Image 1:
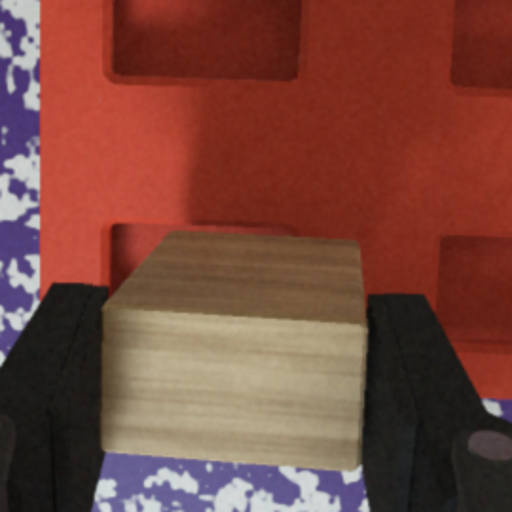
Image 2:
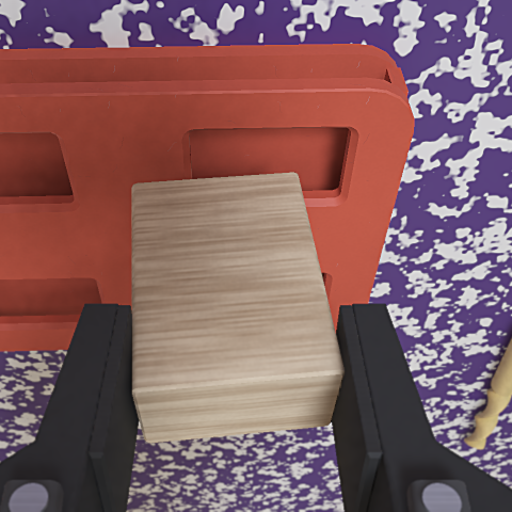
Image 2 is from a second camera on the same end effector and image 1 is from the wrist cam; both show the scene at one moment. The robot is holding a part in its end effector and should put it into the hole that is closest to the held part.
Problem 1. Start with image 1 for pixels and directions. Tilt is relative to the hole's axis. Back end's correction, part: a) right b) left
a
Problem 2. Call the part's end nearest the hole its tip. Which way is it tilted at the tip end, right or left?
right
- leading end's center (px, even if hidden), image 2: (216, 210)
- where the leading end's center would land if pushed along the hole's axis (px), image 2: (216, 177)
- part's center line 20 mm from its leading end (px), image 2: (225, 283)
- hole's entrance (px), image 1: (198, 281)
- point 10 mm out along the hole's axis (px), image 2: (271, 201)
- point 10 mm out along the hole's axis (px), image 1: (194, 296)
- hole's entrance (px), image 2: (268, 170)
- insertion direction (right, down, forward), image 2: [-0.03, -0.76, 0.65]
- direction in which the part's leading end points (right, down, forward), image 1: [0.11, -0.12, 0.99]
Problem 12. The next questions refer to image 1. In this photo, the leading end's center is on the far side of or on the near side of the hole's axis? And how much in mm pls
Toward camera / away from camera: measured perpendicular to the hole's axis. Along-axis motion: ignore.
3 mm to the near side
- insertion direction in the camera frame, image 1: [0.04, -0.14, 0.99]
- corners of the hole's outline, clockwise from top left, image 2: (188, 134), (353, 131), (340, 202), (193, 205)
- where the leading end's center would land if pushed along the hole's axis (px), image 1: (261, 274)
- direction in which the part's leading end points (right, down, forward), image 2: [-0.10, -0.77, 0.63]
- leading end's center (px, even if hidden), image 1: (260, 289)
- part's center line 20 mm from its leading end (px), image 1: (249, 323)
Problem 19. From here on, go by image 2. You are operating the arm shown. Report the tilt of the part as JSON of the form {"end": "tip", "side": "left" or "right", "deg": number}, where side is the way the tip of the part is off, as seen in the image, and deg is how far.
{"end": "tip", "side": "left", "deg": 4.1}
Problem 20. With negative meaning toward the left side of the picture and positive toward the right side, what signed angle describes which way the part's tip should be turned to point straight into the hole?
+4.1°
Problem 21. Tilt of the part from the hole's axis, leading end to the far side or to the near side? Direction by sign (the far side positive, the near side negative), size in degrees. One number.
-1.1
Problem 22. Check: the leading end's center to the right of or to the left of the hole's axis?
left
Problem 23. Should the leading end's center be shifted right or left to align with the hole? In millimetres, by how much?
12 mm right
